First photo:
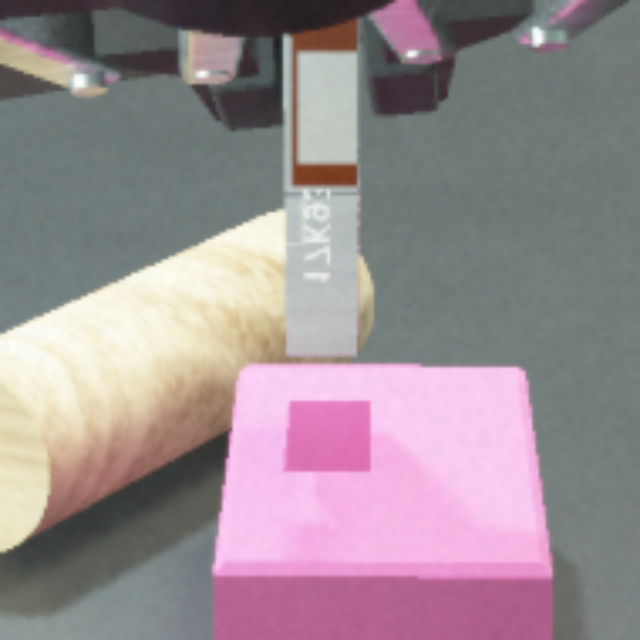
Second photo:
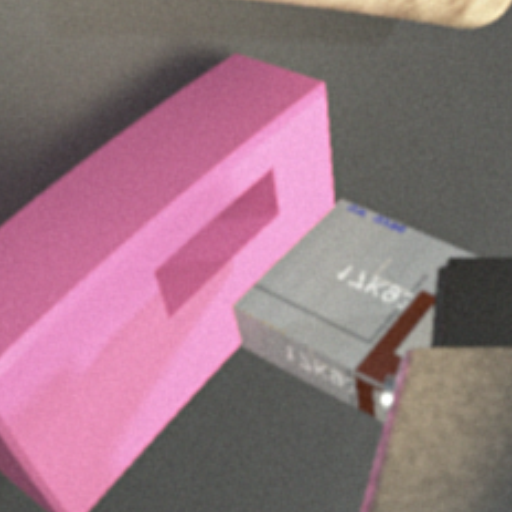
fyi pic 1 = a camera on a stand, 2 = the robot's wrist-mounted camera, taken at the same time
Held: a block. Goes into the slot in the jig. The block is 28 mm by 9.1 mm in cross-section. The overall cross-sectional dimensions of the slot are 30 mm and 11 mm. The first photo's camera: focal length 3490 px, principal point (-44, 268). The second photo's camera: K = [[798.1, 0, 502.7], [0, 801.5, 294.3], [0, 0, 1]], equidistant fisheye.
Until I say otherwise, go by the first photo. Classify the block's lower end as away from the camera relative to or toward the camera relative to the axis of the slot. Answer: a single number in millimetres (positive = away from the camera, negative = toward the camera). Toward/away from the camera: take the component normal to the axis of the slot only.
+0.5
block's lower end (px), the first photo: (323, 326)
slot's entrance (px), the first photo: (328, 435)
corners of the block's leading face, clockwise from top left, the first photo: (294, 297), (355, 297), (354, 357), (289, 357)
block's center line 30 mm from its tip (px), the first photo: (322, 103)
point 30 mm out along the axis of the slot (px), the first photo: (327, 215)
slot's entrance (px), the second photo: (221, 240)
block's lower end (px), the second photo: (290, 268)
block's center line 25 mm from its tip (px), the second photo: (423, 332)
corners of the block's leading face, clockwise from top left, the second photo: (231, 305), (338, 201), (341, 237), (240, 340)
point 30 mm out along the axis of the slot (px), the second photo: (367, 310)
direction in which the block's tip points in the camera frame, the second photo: [-0.88, -0.39, 0.26]
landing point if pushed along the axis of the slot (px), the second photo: (222, 236)
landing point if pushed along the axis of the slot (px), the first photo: (324, 434)
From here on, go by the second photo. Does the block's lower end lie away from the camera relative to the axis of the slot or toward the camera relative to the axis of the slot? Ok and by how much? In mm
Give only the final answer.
toward, 0.2 mm
